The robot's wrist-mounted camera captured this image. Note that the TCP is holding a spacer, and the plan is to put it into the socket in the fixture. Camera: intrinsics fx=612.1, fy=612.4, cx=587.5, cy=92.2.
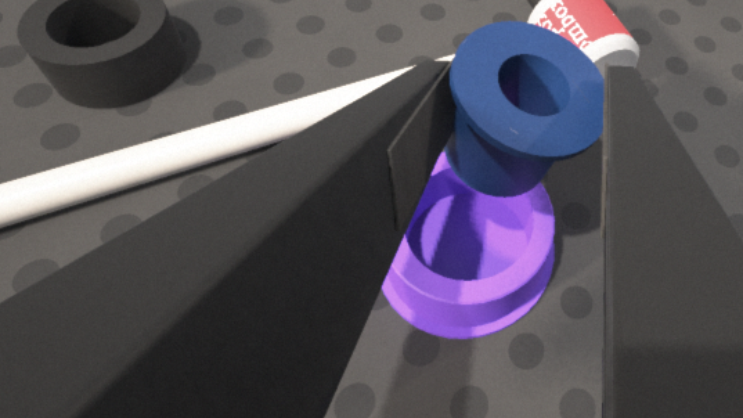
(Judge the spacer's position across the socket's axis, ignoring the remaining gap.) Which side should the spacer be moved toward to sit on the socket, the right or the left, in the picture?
left
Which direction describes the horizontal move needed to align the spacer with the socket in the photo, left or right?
Left
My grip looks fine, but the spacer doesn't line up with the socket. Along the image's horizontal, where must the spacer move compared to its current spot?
To the left of it.
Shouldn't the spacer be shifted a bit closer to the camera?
Yes
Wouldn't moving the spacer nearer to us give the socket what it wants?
Yes
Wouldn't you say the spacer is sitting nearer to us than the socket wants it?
No
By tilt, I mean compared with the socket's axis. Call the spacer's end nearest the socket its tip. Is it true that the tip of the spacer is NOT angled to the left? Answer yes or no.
no
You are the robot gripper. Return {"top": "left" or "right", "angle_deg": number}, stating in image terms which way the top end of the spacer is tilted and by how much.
{"top": "right", "angle_deg": 13}
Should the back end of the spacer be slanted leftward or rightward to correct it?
It should be slanted leftward.
